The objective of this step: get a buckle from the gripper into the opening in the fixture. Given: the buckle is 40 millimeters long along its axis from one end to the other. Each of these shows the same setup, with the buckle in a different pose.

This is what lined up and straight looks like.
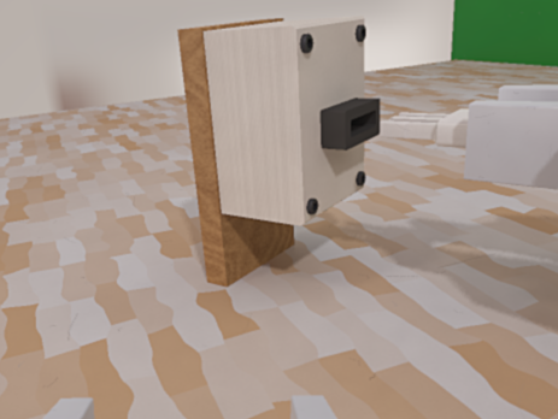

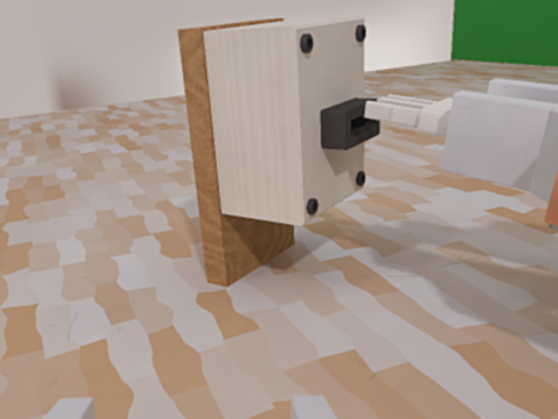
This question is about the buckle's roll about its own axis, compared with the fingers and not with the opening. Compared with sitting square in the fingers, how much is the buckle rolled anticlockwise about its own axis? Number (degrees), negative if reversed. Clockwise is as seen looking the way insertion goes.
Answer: 0
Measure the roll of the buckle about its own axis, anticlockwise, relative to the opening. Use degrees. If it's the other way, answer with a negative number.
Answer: -1
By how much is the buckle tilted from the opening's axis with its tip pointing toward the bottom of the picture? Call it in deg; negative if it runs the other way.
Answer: -7
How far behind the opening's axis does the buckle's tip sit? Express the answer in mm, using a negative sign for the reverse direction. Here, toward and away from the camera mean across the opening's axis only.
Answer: -5.2
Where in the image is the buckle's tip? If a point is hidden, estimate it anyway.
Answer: [377, 105]
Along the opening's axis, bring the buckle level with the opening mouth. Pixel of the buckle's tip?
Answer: [358, 105]
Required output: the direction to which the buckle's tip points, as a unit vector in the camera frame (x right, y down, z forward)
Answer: [-0.78, -0.31, 0.55]

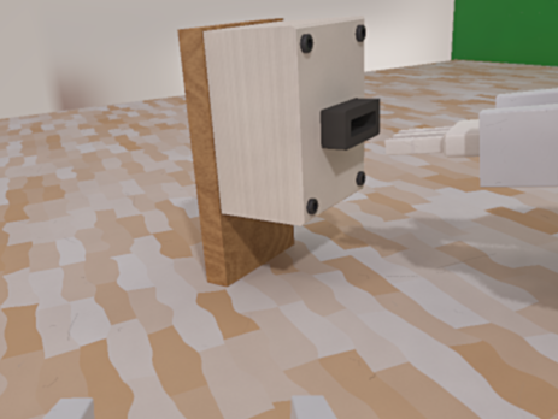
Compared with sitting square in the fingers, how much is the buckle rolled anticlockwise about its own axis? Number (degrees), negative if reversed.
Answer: 0
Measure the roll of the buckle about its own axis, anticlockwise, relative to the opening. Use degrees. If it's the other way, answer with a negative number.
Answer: 0
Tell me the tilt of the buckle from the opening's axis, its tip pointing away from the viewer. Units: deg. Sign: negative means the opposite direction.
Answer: -6
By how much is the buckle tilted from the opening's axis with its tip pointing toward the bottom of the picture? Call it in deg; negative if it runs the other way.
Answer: 7
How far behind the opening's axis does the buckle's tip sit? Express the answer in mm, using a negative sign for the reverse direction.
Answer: 1.2
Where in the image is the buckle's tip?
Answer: [393, 142]
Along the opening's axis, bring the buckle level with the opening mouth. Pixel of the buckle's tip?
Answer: [363, 140]
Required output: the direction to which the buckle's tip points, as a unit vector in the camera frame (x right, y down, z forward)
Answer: [-0.86, -0.06, 0.51]

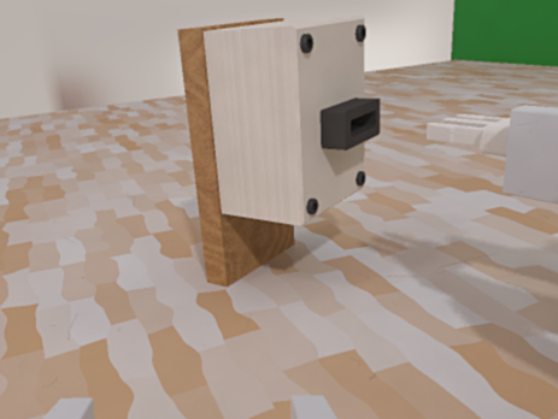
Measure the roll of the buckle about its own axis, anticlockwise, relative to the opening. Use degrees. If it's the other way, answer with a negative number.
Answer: 0
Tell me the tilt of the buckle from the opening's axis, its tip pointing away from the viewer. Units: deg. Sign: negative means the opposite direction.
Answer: 14
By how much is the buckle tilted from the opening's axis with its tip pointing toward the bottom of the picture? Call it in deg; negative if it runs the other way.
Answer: -3
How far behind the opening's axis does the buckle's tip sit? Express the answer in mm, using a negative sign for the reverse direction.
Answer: -6.4
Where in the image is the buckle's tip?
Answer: [443, 126]
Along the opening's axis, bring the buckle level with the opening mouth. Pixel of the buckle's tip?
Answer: [355, 123]
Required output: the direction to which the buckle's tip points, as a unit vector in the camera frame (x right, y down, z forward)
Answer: [-0.63, -0.28, 0.73]

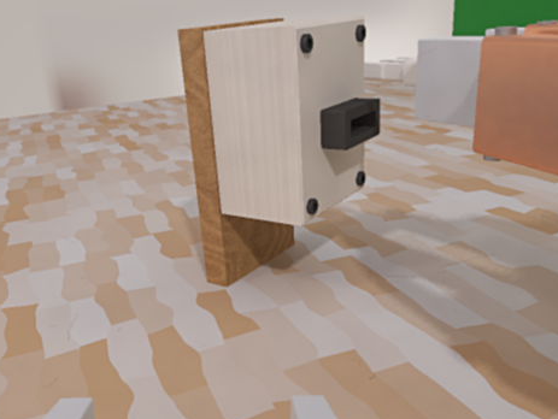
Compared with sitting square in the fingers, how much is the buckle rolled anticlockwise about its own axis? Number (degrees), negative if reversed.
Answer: 0
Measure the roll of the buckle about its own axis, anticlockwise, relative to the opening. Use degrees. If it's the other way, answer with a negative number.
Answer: 0
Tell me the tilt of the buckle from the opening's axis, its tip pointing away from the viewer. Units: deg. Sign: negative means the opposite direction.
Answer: 20
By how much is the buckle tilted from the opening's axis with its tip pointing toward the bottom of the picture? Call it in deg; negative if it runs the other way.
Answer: -3
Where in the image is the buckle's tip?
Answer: [382, 67]
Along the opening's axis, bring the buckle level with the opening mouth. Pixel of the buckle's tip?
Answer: [371, 67]
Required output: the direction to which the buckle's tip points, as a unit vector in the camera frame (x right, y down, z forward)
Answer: [-0.55, -0.31, 0.78]

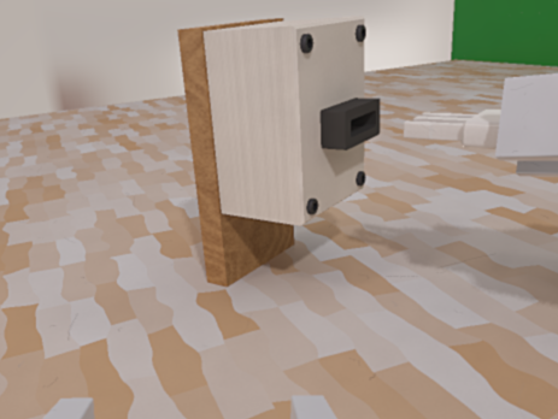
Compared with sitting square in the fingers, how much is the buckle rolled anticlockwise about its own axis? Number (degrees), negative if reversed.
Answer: 23
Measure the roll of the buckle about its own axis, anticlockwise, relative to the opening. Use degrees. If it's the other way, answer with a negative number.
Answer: 0
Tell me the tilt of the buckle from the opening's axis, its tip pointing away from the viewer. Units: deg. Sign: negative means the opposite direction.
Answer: 0
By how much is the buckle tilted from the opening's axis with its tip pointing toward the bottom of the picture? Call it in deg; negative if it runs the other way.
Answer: 0
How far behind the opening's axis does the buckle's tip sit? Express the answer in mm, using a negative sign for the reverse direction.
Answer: 0.0
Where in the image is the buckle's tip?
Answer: [414, 124]
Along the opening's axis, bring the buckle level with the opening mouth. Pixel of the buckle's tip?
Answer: [363, 122]
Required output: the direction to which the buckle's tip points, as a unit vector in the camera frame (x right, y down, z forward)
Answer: [-0.80, -0.19, 0.57]
